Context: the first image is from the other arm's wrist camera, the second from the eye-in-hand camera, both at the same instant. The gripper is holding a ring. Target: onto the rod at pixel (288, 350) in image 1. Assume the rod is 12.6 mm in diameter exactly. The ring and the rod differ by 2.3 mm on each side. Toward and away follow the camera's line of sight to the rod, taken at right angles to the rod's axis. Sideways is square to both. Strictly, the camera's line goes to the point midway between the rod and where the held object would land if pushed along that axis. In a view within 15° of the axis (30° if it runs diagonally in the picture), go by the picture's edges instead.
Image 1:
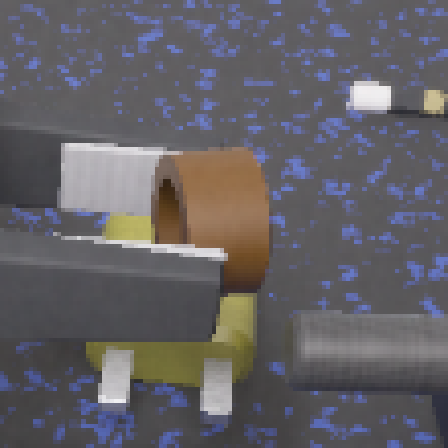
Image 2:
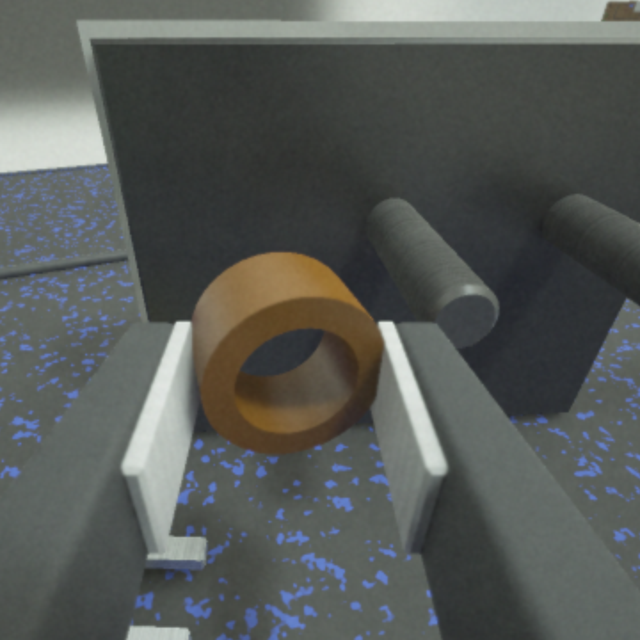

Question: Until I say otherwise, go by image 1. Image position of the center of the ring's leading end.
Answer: [247, 220]
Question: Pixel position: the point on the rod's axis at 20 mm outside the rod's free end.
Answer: [161, 347]
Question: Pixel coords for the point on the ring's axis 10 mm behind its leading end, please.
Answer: [191, 225]
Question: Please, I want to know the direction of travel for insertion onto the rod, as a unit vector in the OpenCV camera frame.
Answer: [1.00, 0.03, -0.04]
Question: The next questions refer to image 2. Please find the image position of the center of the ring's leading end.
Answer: [273, 331]
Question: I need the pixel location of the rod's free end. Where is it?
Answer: [464, 322]
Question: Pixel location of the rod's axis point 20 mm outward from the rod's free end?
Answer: [520, 397]
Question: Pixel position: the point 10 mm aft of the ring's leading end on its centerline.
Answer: [290, 367]
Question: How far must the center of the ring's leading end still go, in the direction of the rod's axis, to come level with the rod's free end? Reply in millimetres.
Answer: 3.4 mm
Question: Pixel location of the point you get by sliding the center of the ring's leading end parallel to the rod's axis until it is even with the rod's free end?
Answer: [271, 320]
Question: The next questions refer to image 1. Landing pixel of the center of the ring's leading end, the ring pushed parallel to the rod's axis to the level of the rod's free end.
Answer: [267, 221]
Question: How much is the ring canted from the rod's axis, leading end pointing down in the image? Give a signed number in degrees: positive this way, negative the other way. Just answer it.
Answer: -6
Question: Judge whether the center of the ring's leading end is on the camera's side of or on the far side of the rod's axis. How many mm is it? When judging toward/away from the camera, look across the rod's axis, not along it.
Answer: Far side, 24.4 mm
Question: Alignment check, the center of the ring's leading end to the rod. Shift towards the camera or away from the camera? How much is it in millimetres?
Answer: Towards, 24.4 mm
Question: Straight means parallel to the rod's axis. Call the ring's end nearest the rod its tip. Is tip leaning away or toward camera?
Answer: away
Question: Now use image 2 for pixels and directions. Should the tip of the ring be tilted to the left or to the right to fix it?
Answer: The tip should be tilted to the right.
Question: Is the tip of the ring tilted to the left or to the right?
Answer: The tip is tilted to the left.
